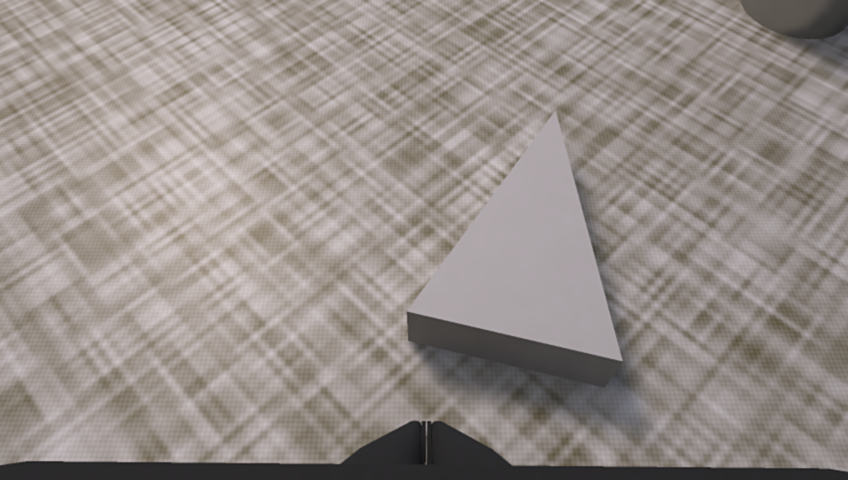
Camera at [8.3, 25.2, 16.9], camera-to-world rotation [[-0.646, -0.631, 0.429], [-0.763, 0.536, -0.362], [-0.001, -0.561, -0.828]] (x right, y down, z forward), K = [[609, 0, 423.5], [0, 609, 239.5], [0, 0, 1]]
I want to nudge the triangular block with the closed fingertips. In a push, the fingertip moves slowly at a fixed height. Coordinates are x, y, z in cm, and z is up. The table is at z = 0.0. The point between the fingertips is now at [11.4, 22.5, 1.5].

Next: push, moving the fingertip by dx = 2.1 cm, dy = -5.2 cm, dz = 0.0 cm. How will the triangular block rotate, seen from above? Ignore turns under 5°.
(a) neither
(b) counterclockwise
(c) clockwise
a

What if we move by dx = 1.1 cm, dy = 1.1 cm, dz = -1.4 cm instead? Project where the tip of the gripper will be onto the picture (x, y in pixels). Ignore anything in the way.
[367, 462]

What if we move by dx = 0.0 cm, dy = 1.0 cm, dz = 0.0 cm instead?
[395, 479]

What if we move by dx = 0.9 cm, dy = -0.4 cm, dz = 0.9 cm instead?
[415, 402]

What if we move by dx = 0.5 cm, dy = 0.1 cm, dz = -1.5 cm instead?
[411, 454]

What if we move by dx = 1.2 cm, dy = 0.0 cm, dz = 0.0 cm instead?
[395, 414]
